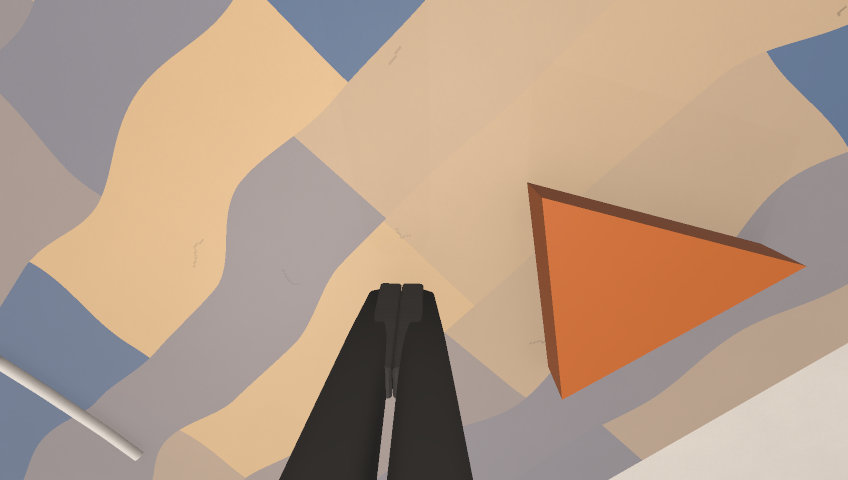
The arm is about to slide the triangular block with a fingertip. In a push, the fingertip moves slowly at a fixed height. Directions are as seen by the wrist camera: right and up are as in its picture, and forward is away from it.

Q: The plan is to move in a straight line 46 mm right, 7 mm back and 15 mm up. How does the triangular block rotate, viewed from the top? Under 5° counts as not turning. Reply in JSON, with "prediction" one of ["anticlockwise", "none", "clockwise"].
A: {"prediction": "clockwise"}

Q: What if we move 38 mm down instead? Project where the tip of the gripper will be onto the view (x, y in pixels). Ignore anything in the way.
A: (402, 442)

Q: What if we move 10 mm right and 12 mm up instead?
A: (440, 249)

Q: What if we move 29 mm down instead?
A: (402, 407)

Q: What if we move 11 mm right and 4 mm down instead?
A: (445, 310)
